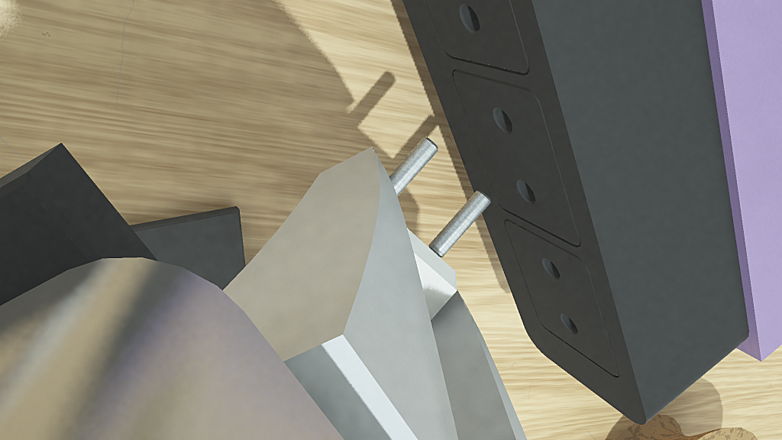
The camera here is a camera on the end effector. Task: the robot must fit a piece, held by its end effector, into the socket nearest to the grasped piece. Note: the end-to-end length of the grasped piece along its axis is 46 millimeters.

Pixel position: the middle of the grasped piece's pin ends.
(459, 169)
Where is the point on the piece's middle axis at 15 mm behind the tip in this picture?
(415, 219)
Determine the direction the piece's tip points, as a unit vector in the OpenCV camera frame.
[0.66, -0.75, 0.01]
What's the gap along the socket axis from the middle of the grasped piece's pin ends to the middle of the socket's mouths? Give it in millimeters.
10.1 mm
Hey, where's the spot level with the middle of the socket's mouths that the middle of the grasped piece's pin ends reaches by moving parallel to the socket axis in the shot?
(494, 146)
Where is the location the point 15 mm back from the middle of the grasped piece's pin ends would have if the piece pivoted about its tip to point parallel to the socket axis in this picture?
(405, 204)
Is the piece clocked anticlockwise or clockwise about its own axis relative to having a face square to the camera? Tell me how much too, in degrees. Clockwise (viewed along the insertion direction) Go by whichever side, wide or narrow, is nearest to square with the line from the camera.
clockwise, 27 degrees
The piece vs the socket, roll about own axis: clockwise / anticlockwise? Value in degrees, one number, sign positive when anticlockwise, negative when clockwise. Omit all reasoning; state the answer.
7
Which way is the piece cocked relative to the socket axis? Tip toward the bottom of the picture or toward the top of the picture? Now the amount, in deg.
up, 15 degrees
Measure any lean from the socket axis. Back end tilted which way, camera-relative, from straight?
Away from the camera.
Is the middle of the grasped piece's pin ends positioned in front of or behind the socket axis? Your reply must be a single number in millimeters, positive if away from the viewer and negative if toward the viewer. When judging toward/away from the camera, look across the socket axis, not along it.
5.9
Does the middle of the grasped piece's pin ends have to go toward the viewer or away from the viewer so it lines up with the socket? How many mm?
toward, 5.9 mm
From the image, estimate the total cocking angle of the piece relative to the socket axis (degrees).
21 degrees
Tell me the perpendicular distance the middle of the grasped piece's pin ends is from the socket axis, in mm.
7.5 mm
